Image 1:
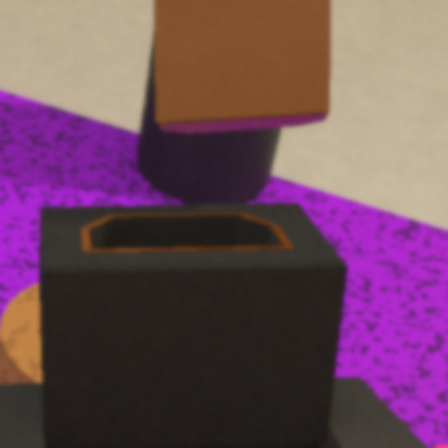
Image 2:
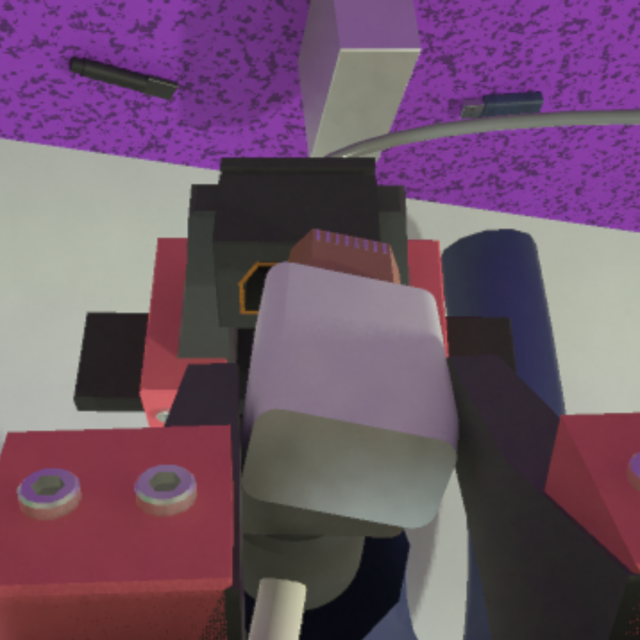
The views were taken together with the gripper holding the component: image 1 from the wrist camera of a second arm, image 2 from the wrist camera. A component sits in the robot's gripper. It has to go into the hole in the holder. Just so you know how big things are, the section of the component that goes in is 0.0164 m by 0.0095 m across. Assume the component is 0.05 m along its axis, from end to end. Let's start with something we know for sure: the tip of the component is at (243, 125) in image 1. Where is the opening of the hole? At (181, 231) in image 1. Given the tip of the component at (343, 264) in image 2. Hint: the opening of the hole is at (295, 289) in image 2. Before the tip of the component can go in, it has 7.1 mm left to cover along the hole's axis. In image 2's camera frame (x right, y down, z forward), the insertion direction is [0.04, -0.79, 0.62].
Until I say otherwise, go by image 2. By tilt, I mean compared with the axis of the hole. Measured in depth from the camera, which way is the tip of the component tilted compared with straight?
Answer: Away from the camera
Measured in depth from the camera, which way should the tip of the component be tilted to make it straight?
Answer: Toward the camera
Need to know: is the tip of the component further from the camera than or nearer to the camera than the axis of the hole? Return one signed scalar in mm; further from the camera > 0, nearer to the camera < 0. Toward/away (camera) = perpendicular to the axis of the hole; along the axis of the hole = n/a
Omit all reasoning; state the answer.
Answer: -11.9
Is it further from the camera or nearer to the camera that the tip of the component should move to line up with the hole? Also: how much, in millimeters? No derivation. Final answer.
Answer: further, 11.9 mm
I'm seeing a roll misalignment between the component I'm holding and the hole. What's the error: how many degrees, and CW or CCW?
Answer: 11° CW
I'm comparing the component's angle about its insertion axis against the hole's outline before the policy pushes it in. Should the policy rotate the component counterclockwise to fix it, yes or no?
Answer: Yes.
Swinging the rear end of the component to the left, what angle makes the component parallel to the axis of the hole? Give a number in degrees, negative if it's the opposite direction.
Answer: -1
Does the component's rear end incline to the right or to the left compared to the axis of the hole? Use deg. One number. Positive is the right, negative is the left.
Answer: -1
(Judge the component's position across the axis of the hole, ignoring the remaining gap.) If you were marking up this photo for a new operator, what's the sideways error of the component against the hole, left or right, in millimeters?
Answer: Right, 7.5 mm
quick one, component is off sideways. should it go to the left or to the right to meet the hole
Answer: to the left
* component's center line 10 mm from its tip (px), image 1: (242, 18)
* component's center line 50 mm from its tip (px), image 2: (347, 469)
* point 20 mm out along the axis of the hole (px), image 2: (293, 381)
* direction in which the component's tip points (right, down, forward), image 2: [0.07, -0.57, 0.82]
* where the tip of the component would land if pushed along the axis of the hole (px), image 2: (342, 233)
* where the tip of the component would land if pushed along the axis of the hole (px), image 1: (238, 196)
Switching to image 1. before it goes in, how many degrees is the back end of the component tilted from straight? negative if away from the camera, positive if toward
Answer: -17°
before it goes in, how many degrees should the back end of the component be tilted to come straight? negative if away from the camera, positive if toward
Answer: +17°
